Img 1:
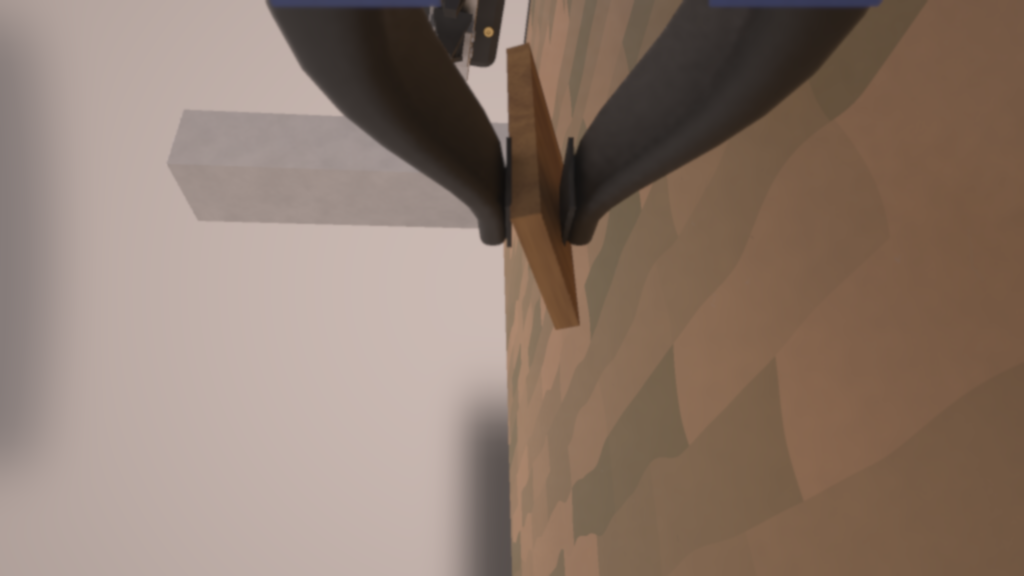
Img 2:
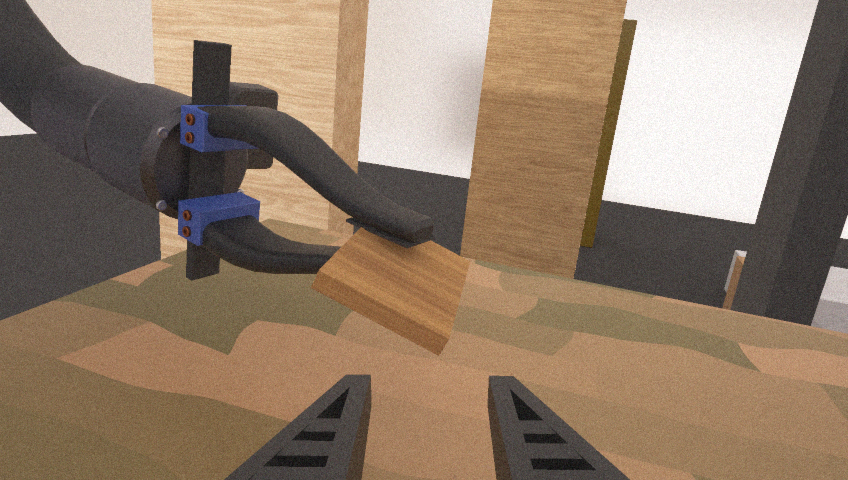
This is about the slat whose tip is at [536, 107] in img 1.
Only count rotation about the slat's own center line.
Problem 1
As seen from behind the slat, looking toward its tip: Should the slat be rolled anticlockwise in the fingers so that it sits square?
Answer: no

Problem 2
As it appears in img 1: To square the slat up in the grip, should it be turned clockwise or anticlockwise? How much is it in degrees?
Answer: clockwise, 16.0°

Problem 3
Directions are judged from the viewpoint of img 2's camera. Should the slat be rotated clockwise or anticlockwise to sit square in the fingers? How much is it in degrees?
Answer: anticlockwise, 16.0°
